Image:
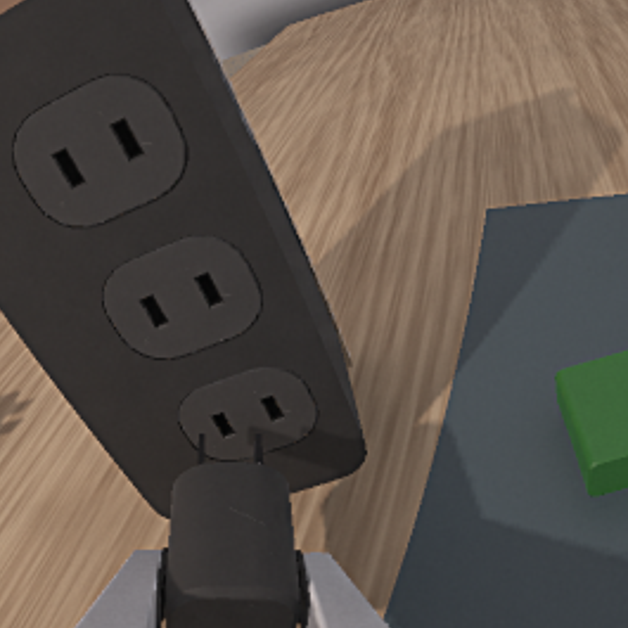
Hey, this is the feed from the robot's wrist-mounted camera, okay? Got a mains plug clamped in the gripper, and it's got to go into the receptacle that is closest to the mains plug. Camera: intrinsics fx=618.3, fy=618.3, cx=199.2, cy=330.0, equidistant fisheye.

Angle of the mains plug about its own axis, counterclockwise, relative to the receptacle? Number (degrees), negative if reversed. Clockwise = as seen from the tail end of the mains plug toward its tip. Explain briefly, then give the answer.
Across its tip, its midline runs from [198, 442] to [260, 442]
Matched to the receptacle, that would run from [201, 451] to [258, 433]
So it's rolled about 26° clockwise
Answer: -26

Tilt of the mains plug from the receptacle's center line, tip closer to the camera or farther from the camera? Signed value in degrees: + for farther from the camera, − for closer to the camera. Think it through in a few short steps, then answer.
If it were straight, the mains plug would be seen about 44° from end-on
It's seen about 45° from end-on
Its tail end leans 45 - 44 = 1° farther from the camera, so its tip points closer to the camera
Answer: -1

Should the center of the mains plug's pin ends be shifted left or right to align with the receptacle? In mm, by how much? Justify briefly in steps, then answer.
Tip at [229, 442], receptacle at [248, 417]
Gap along the axis ≈ 7.2 mm
Pushed straight in, it lands at [229, 421]
Its miss has a component of 18.6 px left
Scale that way ≈ 4.2 px/mm
Offset = 18.6 / 4.2 = 4.4 mm
Answer: Right, 4.4 mm
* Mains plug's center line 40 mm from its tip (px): [231, 591]
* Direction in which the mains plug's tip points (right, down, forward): [0.03, -0.56, 0.83]
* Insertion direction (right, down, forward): [0.03, -0.56, 0.83]
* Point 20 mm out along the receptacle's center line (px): [250, 480]
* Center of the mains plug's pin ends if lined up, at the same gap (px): [249, 438]
